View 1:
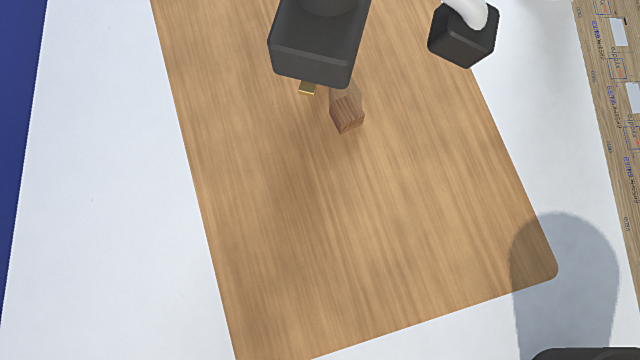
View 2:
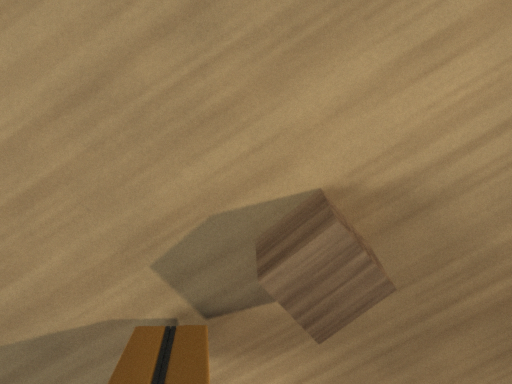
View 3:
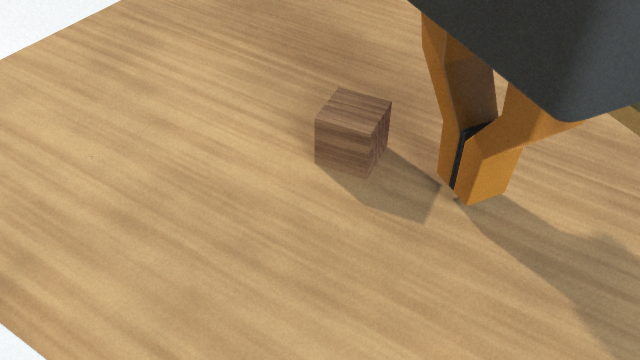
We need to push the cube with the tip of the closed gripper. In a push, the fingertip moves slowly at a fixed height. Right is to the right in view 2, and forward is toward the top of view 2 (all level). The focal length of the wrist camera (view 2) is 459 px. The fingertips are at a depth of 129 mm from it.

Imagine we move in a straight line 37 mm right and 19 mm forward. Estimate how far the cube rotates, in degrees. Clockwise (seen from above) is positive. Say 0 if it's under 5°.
-47

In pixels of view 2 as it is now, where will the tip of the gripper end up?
(306, 290)

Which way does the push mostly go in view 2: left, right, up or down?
right

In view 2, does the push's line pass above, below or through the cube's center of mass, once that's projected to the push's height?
Below it
